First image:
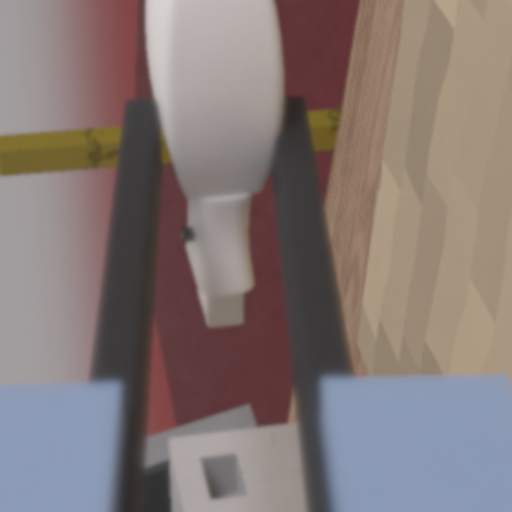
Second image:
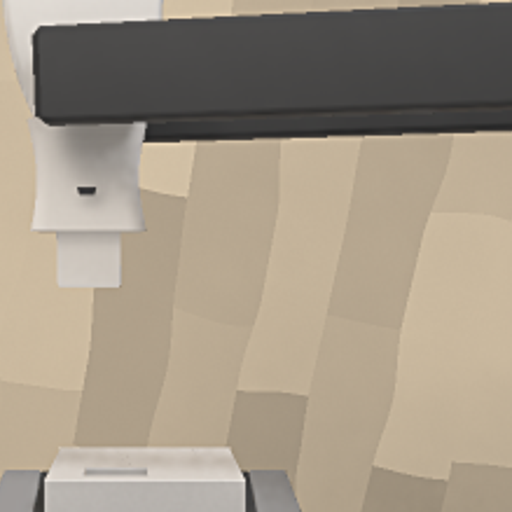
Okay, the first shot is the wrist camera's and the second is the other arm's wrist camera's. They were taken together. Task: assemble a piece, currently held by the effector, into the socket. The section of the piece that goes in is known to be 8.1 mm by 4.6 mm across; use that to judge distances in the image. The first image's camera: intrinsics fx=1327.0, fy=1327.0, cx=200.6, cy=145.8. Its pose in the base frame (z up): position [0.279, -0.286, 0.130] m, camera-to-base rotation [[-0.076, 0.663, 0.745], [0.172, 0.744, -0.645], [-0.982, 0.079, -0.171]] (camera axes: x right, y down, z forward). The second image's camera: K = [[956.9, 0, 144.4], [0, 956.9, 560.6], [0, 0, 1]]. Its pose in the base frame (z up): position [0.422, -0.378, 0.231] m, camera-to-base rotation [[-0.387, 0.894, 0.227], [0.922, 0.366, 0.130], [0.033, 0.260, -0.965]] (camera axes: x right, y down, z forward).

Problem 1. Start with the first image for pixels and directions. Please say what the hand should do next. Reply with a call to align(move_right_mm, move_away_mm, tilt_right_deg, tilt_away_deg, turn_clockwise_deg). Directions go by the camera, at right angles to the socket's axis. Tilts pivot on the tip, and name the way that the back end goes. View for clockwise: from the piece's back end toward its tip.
align(0.0, -3.2, 1, 0, 0)

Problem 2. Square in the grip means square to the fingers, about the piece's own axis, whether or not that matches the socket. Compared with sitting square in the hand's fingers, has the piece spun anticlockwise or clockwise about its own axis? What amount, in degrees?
9 degrees anticlockwise

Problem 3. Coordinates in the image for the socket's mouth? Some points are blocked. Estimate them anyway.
(224, 475)

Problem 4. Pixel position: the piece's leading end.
(220, 309)

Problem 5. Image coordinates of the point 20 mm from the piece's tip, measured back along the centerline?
(216, 172)

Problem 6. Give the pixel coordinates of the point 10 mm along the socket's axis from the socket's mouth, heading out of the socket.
(222, 415)

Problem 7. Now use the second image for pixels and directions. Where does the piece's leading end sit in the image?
(90, 287)

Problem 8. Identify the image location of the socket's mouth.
(115, 471)

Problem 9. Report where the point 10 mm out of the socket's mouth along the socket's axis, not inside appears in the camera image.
(115, 398)

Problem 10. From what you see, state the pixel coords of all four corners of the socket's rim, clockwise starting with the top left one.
(85, 467), (146, 467), (146, 475), (83, 475)

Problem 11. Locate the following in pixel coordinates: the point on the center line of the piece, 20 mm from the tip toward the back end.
(87, 121)

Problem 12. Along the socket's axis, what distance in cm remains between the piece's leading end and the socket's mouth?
2.5 cm

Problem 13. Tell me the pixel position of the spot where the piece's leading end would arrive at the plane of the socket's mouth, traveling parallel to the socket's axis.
(92, 470)

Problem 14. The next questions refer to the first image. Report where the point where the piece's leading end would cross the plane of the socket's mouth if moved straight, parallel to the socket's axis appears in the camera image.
(223, 459)
